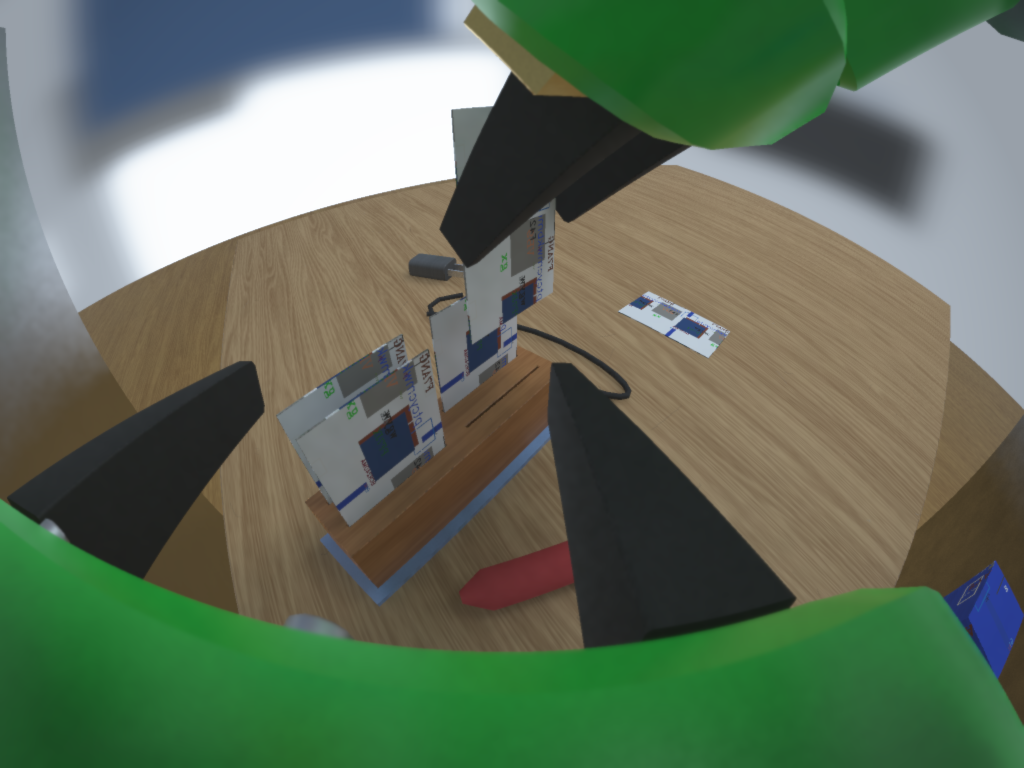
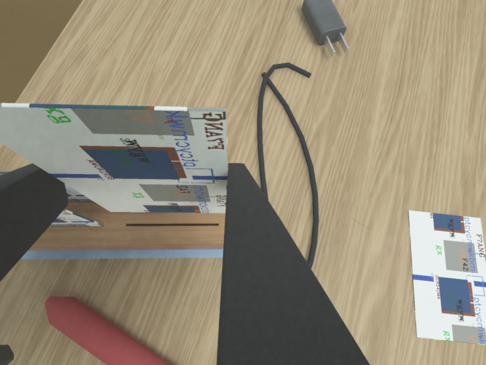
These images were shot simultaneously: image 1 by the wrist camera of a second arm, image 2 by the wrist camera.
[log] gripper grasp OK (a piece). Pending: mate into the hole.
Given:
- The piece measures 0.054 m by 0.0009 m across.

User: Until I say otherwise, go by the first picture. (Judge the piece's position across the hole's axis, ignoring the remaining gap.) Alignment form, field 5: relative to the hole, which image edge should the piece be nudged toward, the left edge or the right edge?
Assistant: Left edge
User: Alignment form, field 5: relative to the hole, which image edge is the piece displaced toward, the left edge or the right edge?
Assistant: Right edge
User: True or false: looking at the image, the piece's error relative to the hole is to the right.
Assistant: True
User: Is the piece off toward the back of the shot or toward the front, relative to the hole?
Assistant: Toward the back
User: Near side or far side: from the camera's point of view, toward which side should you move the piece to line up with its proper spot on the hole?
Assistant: Near side
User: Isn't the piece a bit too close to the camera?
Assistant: No
